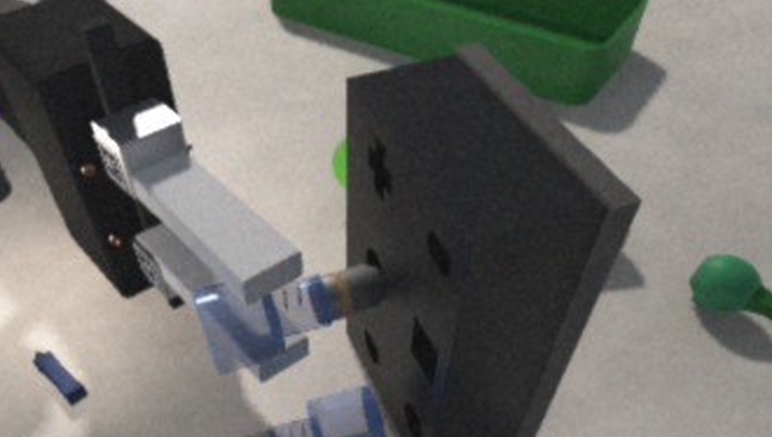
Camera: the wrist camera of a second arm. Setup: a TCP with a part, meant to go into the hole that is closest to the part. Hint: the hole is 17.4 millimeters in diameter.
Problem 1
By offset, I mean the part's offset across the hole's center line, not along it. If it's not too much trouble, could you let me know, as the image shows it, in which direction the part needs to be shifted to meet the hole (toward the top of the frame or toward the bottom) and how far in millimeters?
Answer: Toward the top of the frame, 5 mm
